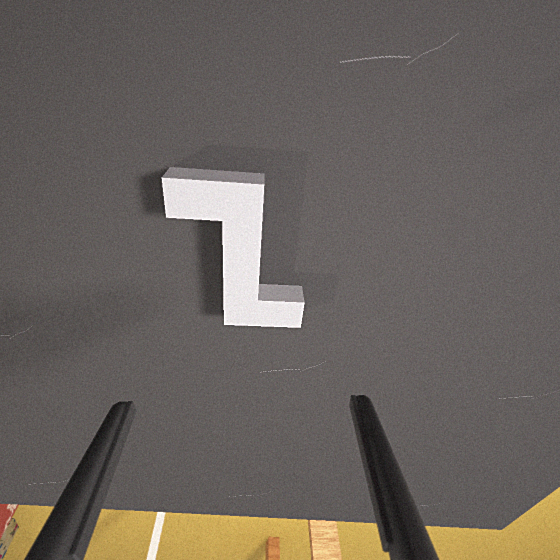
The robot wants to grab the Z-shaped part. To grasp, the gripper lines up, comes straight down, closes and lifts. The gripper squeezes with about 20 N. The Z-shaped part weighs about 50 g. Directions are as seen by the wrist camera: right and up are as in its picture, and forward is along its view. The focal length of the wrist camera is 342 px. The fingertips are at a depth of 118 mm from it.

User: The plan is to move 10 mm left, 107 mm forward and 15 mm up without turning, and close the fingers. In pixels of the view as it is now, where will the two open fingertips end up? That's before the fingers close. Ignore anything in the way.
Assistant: [189, 323] and [301, 320]

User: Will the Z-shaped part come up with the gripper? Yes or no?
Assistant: No

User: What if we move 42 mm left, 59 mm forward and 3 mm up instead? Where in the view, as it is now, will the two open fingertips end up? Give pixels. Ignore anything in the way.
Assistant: [102, 357] and [246, 354]

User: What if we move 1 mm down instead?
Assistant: [135, 407] and [349, 402]

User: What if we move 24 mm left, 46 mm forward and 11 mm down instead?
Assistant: [126, 393] and [280, 389]

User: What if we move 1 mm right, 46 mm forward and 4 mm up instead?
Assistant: [178, 361] and [332, 358]
